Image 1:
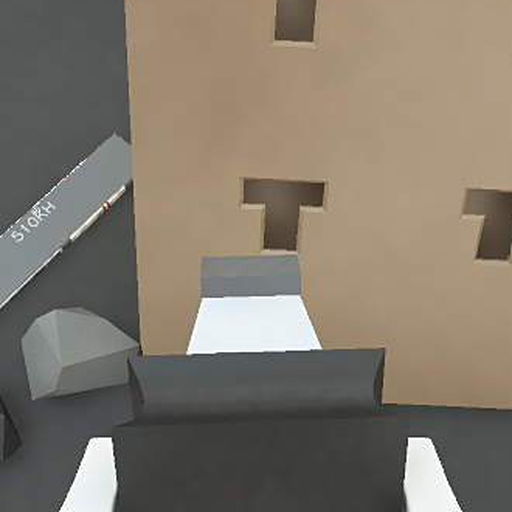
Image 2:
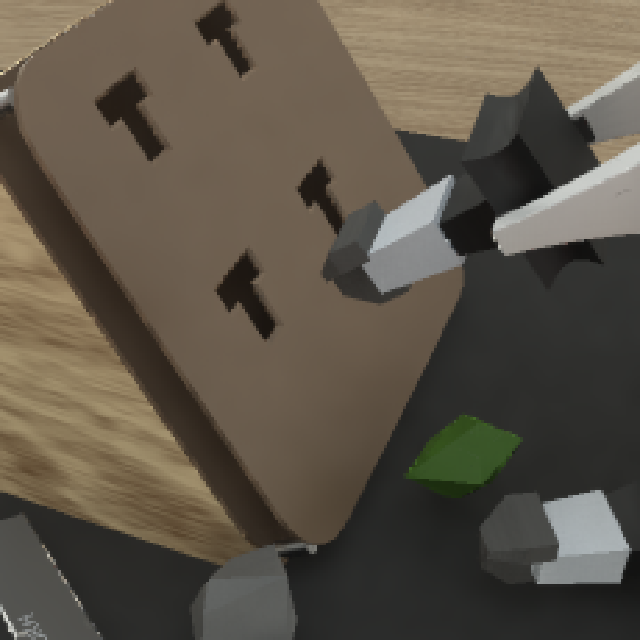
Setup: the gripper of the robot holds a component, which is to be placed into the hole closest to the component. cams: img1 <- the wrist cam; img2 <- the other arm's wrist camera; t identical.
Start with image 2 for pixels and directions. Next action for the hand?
Tilt the component's tail end 5.5° down in the image, pivoting on its tip. Twist it 3.1° clockwise, as seen from its tail end. Move the component 1.4 mm up in the image and 7.1 mm away from the camera. Then push it straight in.
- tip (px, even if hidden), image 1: (249, 278)
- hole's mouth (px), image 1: (282, 218)
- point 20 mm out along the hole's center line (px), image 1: (282, 262)
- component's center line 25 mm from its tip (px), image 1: (253, 349)
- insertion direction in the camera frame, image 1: [0.02, -0.46, 0.89]
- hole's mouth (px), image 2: (254, 301)
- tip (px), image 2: (335, 278)
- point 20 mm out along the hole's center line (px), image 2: (318, 278)
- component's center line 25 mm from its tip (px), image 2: (424, 234)
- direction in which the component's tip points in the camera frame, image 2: [-0.73, 0.38, 0.56]
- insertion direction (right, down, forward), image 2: [-0.76, 0.29, 0.59]
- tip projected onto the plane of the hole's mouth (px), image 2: (240, 312)
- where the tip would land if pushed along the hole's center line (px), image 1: (253, 212)

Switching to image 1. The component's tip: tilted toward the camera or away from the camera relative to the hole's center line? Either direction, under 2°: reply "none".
away

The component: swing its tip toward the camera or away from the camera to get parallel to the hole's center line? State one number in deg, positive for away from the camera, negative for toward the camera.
-4.6
